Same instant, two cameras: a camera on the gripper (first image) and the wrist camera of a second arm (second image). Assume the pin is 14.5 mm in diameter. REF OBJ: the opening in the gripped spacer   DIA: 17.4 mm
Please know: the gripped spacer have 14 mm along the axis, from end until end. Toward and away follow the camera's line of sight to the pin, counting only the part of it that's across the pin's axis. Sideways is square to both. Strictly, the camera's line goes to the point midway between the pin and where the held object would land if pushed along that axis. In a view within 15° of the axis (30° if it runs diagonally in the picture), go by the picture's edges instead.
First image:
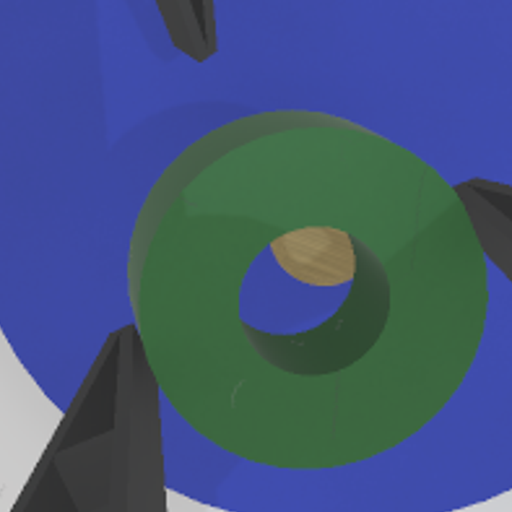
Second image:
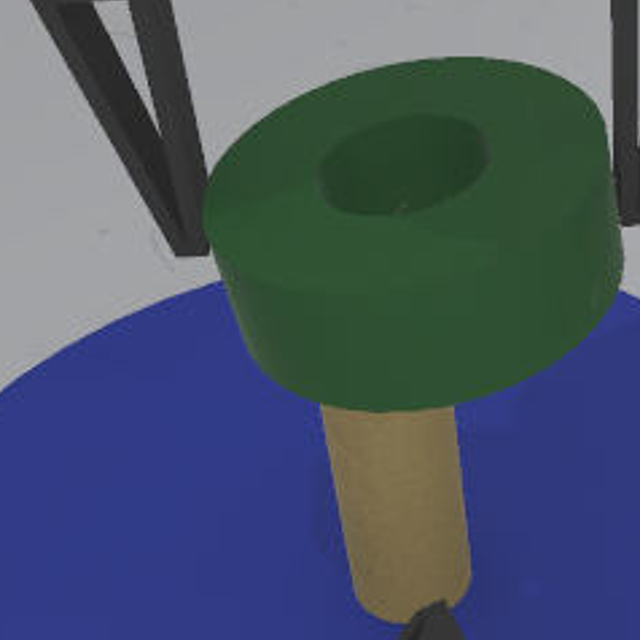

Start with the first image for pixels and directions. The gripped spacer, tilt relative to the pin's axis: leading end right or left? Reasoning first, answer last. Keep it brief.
Leading end at (286, 267)
10 mm back along its center line: (305, 290)
If it were straight, that would be at (297, 294)
The difference has a component of 9.0 px right
At about 8.61 px/mm, that's 9.0 / 8.61 = 1.0 mm
Its back end leans asin(1.0 / 10) = 6° that way, so its leading end points left
So: left
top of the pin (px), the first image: (327, 236)
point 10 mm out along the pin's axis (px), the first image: (341, 260)
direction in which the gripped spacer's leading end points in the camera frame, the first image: [-0.06, -0.15, 0.99]
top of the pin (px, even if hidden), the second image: (374, 318)
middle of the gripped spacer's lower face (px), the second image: (431, 279)
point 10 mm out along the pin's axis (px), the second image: (363, 241)
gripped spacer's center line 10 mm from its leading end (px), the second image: (411, 200)
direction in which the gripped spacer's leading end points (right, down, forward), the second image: [0.16, 0.77, 0.62]
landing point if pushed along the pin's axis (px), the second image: (435, 313)
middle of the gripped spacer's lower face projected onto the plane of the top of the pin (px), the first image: (281, 256)
